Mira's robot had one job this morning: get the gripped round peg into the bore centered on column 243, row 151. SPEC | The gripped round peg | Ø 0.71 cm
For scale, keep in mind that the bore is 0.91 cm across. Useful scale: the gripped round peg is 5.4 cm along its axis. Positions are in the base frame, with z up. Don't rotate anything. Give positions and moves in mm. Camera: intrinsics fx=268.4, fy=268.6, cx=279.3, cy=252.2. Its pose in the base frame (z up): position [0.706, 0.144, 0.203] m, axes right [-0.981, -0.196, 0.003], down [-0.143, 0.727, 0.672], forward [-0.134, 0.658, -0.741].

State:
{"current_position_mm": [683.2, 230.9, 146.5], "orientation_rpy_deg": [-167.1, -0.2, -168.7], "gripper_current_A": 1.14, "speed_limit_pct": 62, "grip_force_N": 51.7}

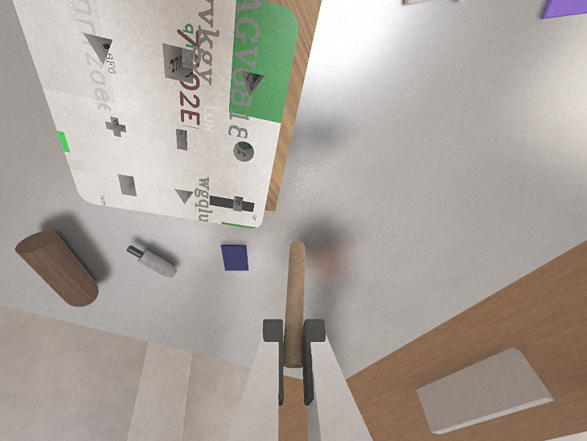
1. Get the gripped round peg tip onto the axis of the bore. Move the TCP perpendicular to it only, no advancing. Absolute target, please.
[713.3, 203.0, 146.5]
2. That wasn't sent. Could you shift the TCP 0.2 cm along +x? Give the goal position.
[685.2, 230.9, 146.5]
